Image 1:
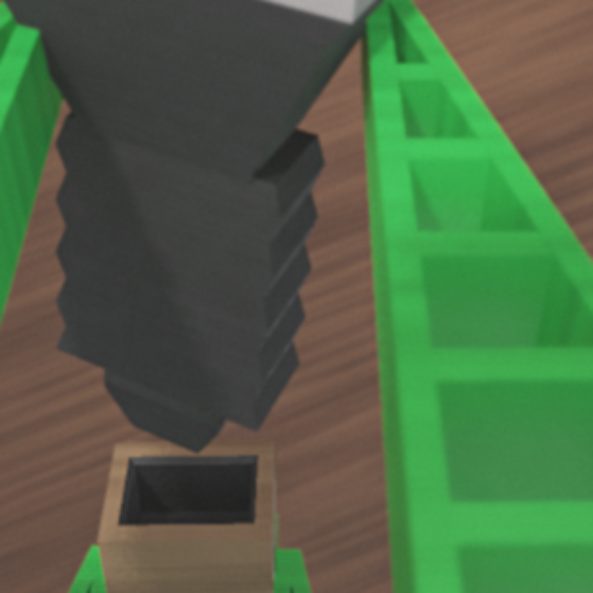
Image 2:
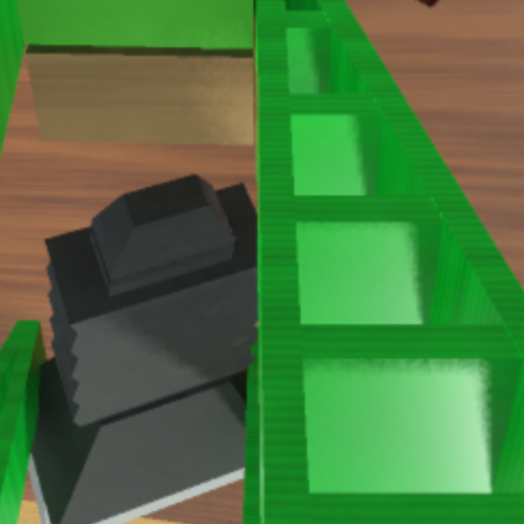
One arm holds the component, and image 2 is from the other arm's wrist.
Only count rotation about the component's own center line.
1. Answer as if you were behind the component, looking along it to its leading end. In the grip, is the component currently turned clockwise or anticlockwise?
Clockwise

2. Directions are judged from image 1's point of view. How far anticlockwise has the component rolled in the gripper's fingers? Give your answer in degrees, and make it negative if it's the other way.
-23
